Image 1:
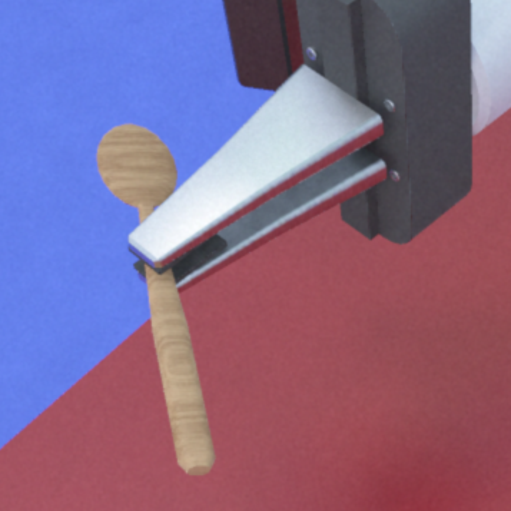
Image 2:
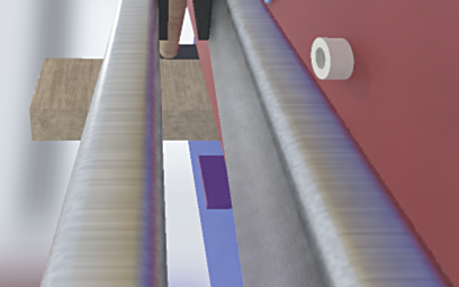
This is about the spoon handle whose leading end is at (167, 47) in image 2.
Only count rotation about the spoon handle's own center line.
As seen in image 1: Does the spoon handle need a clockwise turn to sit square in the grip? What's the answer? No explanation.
No
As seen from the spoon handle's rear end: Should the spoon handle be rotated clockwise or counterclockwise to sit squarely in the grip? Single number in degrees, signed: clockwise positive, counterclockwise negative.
+17
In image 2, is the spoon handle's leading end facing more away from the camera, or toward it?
Away
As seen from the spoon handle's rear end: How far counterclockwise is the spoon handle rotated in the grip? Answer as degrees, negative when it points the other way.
+17
